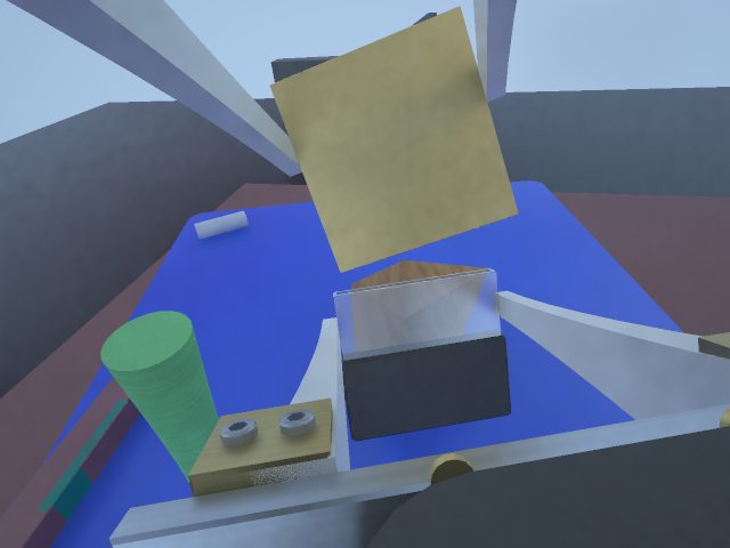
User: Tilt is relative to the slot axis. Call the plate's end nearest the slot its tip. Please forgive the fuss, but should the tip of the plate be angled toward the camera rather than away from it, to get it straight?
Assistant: Yes

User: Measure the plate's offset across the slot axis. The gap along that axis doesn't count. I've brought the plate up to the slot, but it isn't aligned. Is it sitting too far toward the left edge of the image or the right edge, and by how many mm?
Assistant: The right edge, 5.4 mm

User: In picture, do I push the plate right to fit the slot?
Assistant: No

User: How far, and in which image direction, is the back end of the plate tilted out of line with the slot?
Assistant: 12° to the left

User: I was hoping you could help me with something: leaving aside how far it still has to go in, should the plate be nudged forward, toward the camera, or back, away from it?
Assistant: back

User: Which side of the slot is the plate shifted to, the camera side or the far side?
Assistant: The camera side, 21.5 mm.
